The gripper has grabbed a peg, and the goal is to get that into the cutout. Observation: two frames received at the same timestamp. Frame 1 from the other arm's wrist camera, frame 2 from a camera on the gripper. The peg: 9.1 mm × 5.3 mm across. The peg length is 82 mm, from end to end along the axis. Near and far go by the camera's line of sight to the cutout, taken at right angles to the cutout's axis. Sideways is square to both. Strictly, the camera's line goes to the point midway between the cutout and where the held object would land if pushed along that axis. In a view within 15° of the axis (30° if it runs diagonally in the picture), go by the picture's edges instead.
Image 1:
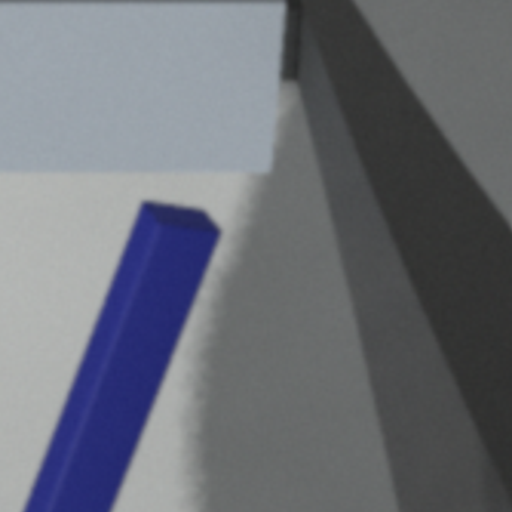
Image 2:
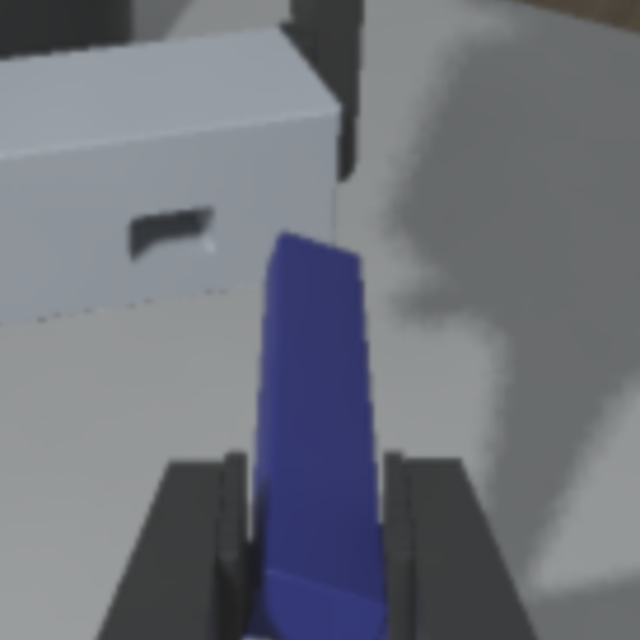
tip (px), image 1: (182, 215)
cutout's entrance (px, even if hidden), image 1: (89, 103)
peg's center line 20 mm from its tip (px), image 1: (123, 366)
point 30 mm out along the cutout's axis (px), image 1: (84, 307)
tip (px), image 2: (313, 264)
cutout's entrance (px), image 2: (172, 235)
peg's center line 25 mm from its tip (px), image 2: (314, 344)
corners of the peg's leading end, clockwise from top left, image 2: (279, 228), (363, 254), (346, 300), (263, 274)
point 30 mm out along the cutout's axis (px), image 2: (260, 387)
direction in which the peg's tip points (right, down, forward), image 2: [0.03, -0.28, 0.96]
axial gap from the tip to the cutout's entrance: 14 mm
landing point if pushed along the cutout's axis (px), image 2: (270, 200)
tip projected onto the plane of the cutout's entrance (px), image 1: (188, 116)
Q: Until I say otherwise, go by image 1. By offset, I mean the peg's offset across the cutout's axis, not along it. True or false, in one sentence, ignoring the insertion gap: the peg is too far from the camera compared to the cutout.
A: False, it is not too far from the camera.
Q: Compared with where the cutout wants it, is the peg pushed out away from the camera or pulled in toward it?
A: Pulled in
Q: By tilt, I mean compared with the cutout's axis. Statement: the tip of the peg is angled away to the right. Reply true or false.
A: true
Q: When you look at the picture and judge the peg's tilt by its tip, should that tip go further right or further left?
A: The tip should go further left.
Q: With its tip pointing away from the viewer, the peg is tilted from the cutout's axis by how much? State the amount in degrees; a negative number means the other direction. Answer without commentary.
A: 17
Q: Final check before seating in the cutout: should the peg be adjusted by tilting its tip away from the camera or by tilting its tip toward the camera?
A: It should be adjusted by tilting its tip 17° toward the camera.
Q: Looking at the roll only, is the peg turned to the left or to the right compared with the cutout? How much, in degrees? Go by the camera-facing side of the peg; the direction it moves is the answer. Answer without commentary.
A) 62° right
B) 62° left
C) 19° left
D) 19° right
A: D
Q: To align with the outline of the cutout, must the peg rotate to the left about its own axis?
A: yes
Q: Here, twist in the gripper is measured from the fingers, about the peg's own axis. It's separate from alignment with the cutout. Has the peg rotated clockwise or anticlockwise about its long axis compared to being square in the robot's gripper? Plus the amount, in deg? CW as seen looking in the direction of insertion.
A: 19° clockwise
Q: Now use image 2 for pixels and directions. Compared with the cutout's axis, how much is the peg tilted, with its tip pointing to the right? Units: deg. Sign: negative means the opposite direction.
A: 10
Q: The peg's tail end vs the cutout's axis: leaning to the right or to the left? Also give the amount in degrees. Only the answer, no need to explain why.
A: 10° left
